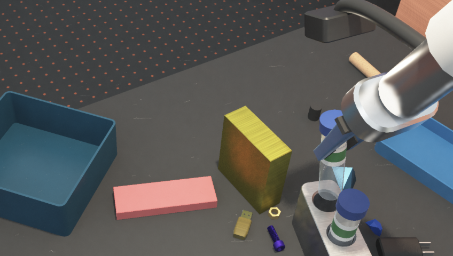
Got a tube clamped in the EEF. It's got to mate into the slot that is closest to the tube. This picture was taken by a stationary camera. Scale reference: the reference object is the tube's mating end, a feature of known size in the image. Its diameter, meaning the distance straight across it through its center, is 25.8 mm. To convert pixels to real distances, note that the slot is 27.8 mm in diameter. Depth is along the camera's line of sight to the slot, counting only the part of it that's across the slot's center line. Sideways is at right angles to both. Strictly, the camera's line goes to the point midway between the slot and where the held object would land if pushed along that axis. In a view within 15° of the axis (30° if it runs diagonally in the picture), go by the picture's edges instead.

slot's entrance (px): x=326, y=200
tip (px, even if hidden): x=330, y=192
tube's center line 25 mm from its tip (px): x=331, y=175
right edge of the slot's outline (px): x=338, y=204
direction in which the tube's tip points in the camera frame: [0.06, 0.77, 0.64]
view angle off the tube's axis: 45°
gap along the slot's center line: 14 mm
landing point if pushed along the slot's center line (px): x=327, y=200
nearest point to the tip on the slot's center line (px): x=328, y=192
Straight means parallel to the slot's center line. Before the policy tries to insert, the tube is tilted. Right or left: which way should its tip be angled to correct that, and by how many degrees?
Left, 10 degrees
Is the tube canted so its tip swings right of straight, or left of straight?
Right
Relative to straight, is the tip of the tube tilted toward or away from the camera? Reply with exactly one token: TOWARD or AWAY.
TOWARD
